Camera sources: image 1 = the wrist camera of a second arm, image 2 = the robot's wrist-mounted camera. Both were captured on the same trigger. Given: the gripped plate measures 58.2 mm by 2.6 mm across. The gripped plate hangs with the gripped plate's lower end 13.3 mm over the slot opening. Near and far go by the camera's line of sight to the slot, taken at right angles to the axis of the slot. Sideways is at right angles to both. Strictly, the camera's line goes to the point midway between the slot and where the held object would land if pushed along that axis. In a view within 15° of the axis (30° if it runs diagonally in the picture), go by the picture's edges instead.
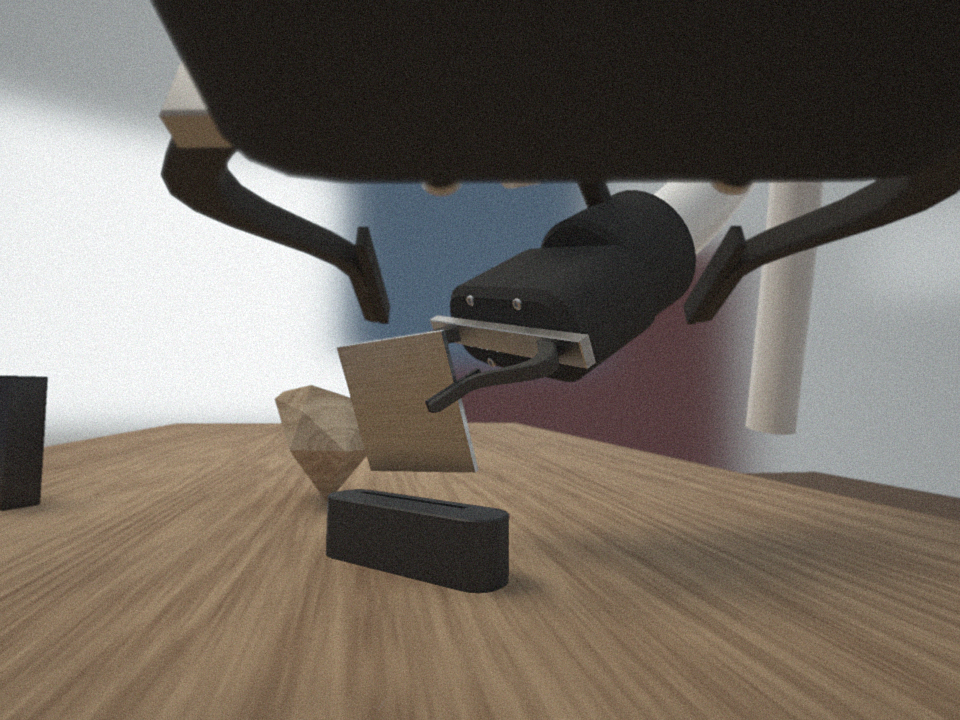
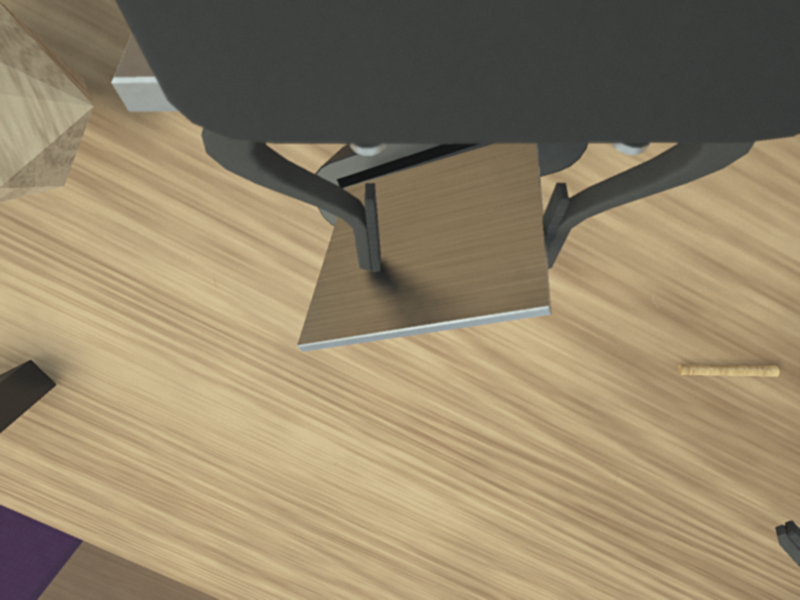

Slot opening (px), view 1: (410, 499)
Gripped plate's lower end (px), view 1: (421, 470)
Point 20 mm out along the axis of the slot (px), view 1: (411, 454)
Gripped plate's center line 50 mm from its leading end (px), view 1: (392, 361)
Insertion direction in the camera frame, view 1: [-0.01, 1.00, -0.07]
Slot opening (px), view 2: (420, 157)
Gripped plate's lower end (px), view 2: (435, 165)
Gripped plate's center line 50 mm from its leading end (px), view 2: (416, 296)
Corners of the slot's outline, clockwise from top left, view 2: (336, 179), (511, 121), (514, 132), (340, 189)
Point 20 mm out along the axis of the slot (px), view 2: (409, 176)
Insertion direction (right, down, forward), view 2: [0.18, -0.51, 0.84]
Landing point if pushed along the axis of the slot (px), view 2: (440, 153)
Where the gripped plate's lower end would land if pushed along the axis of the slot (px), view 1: (420, 501)
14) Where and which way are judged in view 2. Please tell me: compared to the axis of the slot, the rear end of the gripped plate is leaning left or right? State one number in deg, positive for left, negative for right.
-10
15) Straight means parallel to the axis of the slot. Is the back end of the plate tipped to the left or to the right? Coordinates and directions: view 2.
right
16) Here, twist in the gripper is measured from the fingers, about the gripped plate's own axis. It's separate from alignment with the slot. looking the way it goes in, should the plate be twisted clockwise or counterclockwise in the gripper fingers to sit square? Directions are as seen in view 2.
clockwise
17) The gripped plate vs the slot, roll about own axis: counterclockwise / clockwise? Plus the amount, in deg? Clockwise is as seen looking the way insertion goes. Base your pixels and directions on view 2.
0°
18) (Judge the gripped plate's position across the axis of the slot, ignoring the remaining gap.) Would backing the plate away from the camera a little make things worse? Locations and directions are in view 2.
No
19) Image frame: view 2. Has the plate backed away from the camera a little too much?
No
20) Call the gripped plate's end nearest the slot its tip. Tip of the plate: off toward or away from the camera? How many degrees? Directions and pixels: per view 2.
Toward, 17°
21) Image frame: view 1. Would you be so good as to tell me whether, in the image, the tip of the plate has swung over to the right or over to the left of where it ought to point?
It has swung 15° over to the right.
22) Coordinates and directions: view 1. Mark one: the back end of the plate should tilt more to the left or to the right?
right
